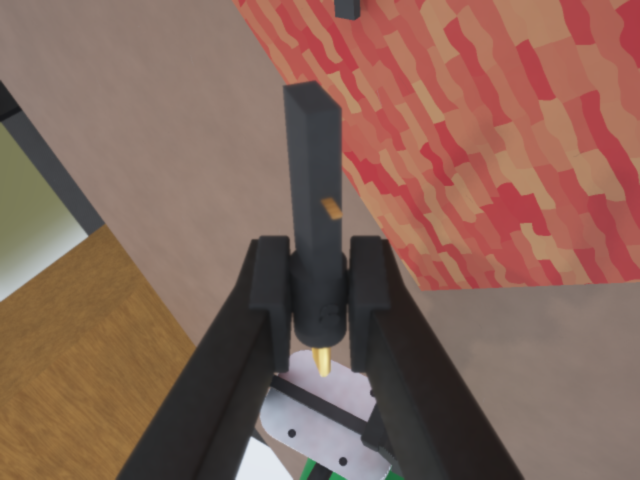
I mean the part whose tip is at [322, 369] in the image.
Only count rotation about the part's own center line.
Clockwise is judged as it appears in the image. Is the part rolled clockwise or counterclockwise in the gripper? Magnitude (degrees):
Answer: counterclockwise, 20.0°
